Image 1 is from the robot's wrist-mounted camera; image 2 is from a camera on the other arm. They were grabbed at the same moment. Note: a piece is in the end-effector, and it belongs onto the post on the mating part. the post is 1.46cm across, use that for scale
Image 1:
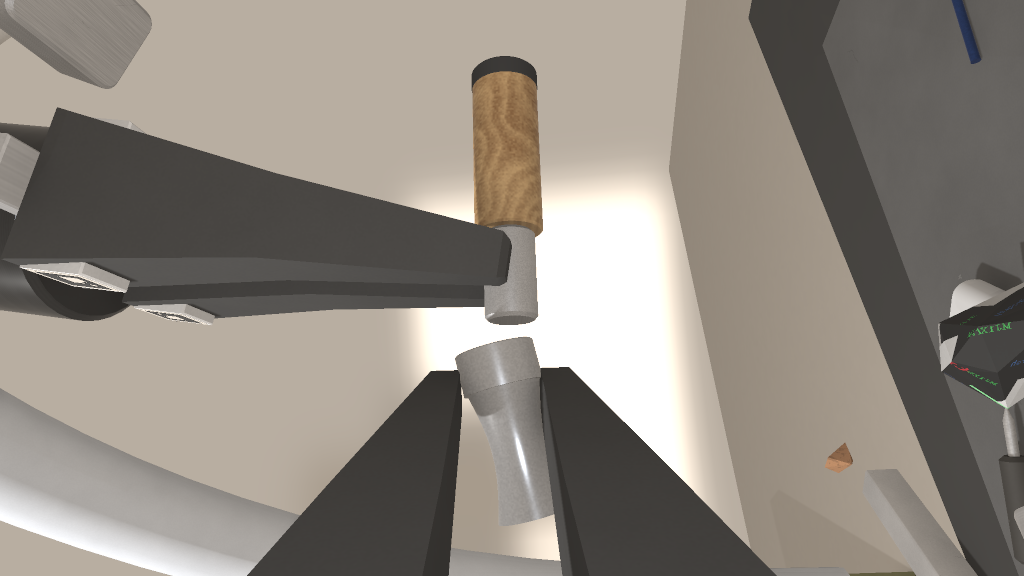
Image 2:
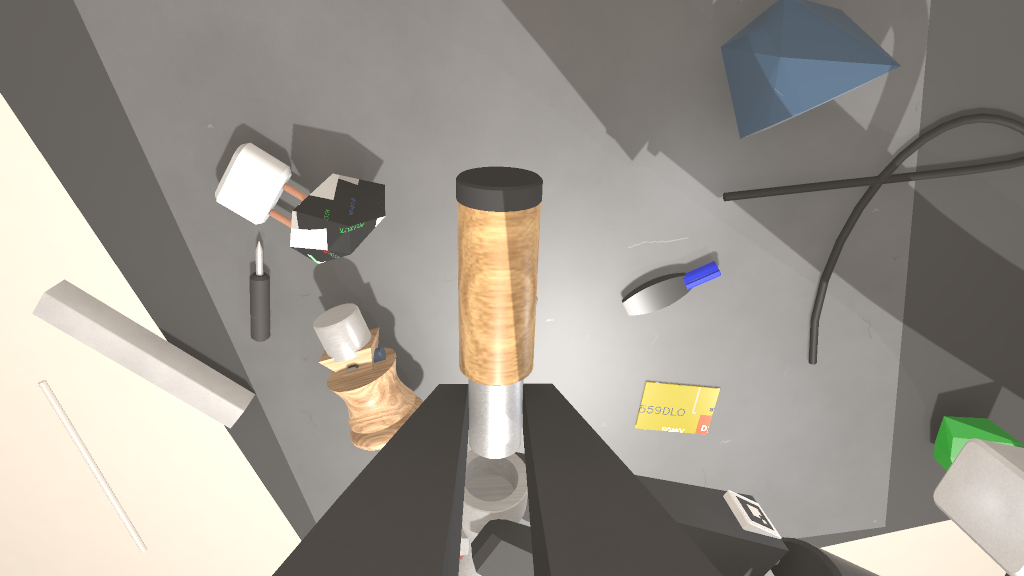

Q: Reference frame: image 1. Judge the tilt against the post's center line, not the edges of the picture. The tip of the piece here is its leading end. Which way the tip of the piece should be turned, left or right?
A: It should be turned to the right.
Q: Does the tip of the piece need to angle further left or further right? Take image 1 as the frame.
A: Further right
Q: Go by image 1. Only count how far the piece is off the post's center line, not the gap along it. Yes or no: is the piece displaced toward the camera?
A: No
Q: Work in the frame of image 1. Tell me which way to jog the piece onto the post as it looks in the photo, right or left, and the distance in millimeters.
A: Right, 5 millimeters
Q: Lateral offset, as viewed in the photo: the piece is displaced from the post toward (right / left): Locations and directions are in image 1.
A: Left
